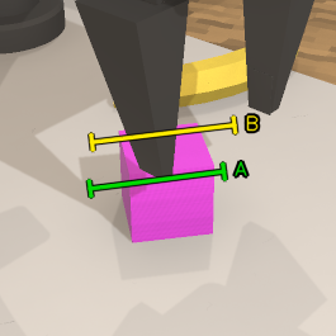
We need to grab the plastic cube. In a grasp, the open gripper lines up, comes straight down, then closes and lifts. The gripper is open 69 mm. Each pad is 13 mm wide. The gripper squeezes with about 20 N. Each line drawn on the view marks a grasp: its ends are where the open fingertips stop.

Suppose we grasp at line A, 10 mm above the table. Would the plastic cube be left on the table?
No
